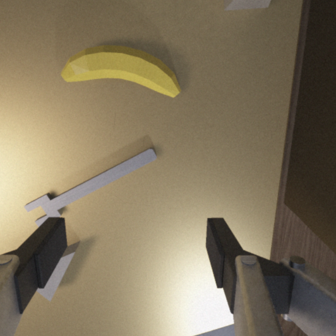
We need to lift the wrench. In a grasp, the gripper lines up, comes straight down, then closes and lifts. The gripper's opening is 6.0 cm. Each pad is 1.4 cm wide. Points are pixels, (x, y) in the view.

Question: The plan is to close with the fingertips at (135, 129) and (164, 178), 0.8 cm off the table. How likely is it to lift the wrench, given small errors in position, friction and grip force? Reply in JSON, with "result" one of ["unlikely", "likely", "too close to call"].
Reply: {"result": "too close to call"}
